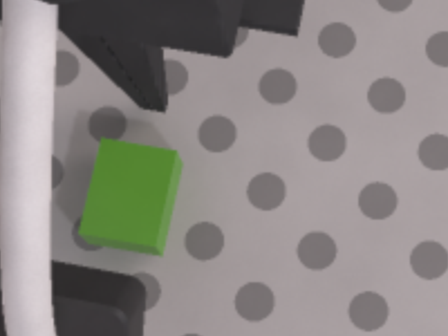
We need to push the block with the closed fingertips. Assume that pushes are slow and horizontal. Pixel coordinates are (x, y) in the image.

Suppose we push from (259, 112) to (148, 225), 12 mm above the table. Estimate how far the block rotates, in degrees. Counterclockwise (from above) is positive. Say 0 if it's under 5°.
-19
